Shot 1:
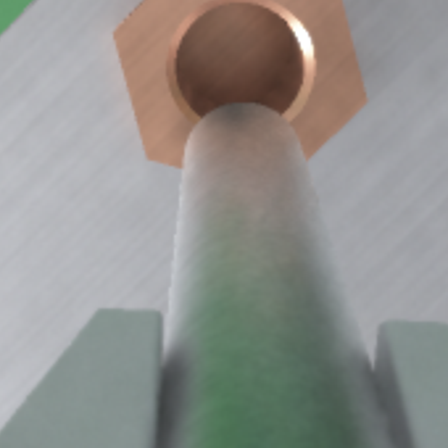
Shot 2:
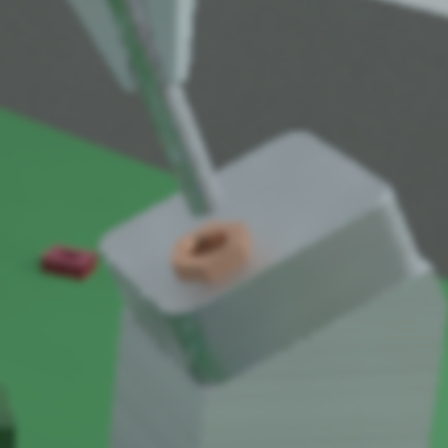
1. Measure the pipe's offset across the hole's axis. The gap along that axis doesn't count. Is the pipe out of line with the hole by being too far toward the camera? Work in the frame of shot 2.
No
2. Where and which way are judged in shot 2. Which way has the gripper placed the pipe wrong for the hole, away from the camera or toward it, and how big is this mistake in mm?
Away from the camera, 6 mm.
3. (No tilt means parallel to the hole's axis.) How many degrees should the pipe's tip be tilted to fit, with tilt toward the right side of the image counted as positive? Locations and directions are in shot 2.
2°
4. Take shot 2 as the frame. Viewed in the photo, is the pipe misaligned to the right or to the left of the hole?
Right
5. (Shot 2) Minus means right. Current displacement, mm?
-4 mm
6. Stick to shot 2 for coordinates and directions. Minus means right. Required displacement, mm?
4 mm
